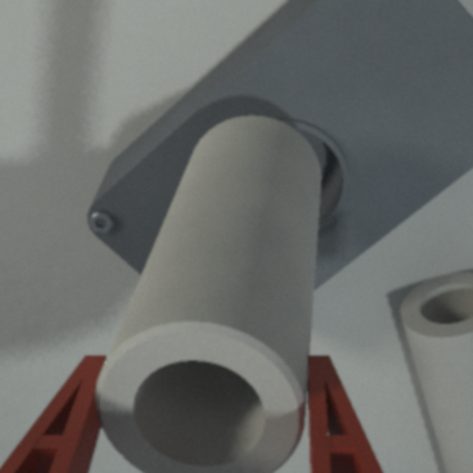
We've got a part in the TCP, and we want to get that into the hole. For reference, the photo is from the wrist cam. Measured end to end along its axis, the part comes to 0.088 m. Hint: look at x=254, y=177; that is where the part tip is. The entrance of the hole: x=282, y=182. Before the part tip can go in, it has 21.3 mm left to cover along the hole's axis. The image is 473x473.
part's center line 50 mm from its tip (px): x=229, y=283
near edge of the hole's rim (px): x=285, y=126
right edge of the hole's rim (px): x=343, y=185
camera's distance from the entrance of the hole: 24.1 cm
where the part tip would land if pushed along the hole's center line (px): x=257, y=144
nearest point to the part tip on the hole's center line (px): x=282, y=218
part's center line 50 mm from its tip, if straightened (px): x=245, y=285
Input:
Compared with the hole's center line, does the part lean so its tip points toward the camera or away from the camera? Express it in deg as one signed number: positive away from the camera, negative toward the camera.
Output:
0
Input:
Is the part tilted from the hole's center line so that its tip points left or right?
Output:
right
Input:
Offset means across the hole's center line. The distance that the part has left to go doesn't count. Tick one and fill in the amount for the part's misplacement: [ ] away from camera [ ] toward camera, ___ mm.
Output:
Toward camera, 11.6 mm
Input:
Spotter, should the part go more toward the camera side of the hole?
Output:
No
